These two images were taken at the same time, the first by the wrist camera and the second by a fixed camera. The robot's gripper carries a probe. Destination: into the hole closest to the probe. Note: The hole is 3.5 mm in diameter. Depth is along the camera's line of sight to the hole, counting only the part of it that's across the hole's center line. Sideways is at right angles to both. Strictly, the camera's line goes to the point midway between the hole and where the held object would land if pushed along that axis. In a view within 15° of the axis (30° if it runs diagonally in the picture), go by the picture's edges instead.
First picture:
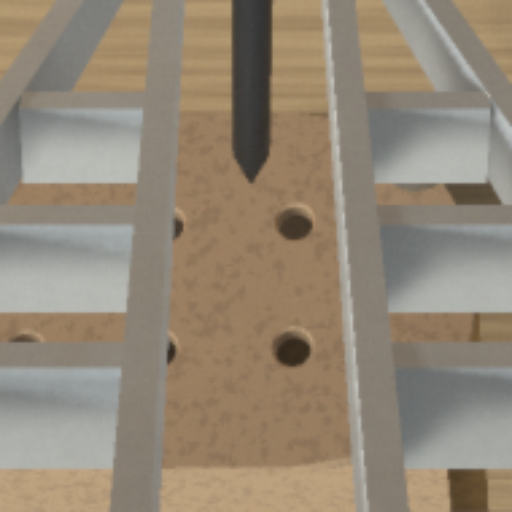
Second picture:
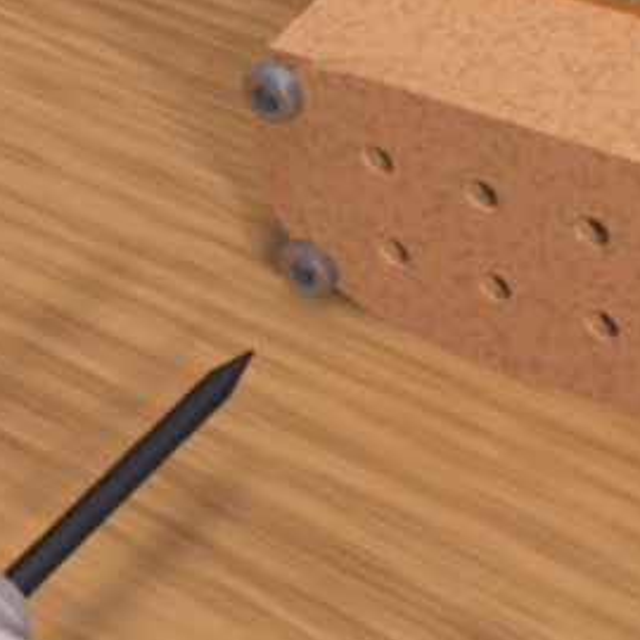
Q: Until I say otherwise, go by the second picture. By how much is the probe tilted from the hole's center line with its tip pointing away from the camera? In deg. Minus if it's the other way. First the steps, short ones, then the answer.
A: If it were straight, the probe would be seen about 61° from end-on
It's seen about 66° from end-on
Its back end leans 66 - 61 = 5° farther from the camera, so its tip points closer to the camera
Final answer: -5
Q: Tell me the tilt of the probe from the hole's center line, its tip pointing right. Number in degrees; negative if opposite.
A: 3
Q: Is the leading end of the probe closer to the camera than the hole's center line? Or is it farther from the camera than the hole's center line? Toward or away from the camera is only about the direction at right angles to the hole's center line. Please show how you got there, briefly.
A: The second picture: tip at [252, 350], hole at [377, 160]
The first picture: tip at [251, 180], hole at [292, 346]
Let g be the gap along the axis, d the offset away from the second picture's camera, and s the offset to the right in the second picture
s ≈ 3.5 mm
In the second picture it looks 21.1 mm out along the axis: 0.81 g + 0.58 d - 0.01 s = 21.1
In the first picture it looks -0.6 mm across the axis (right is positive): 0.76 d - 0.65 s = -0.6
Solving: g = 24.5 mm, d = 2.2 mm
Final answer: Farther
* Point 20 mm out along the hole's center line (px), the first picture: [272, 246]
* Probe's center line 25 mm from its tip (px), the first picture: [252, 5]
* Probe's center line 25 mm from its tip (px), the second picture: [61, 540]
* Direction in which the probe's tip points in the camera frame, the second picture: [0.60, -0.52, 0.61]
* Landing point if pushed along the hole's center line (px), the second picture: [394, 193]
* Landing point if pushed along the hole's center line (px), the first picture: [277, 307]
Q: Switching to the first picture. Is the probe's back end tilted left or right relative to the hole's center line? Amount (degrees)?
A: Right, 7 degrees
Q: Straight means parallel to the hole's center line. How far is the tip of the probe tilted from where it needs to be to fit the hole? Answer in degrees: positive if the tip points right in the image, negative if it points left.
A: -7°
